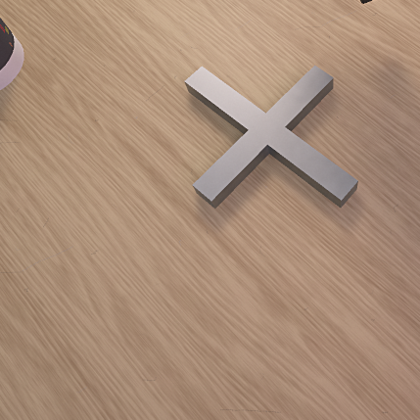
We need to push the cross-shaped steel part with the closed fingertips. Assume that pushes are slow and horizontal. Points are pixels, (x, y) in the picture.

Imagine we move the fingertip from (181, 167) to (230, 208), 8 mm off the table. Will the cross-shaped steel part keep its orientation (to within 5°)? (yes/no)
no
